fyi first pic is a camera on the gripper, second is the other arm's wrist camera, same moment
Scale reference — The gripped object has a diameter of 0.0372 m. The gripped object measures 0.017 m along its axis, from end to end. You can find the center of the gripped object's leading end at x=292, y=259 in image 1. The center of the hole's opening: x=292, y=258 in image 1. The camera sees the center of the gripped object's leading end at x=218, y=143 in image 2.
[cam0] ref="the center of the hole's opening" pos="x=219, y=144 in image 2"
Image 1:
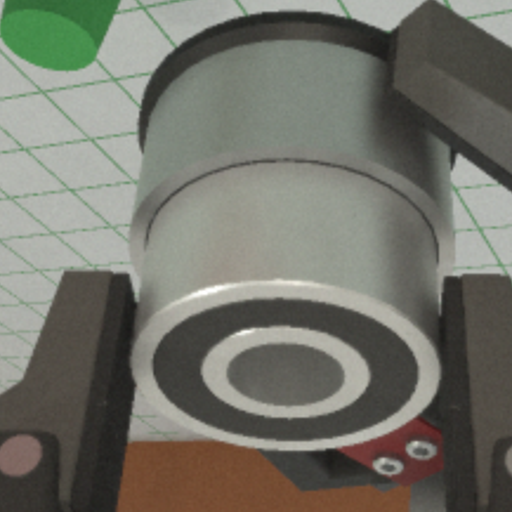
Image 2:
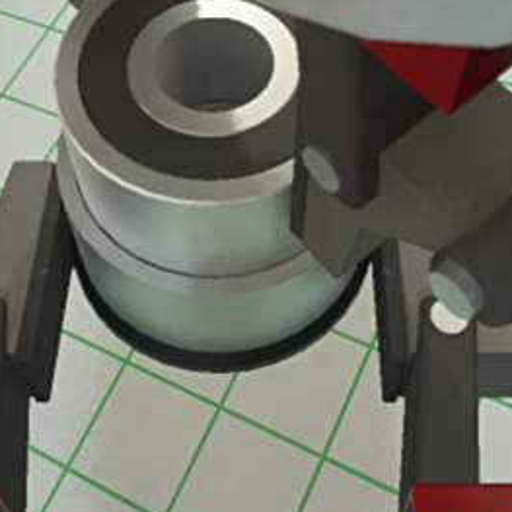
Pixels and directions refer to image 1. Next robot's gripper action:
It's lined up and straight, so slide it straight in.
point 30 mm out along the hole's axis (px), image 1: x=280, y=471
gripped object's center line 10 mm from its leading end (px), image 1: x=288, y=323
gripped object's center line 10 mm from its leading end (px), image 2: x=216, y=99
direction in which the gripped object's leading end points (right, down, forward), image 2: [-0.02, 0.61, 0.79]
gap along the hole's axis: 0.2 mm
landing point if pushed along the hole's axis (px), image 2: x=218, y=144
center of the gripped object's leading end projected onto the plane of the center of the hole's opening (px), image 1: x=292, y=258
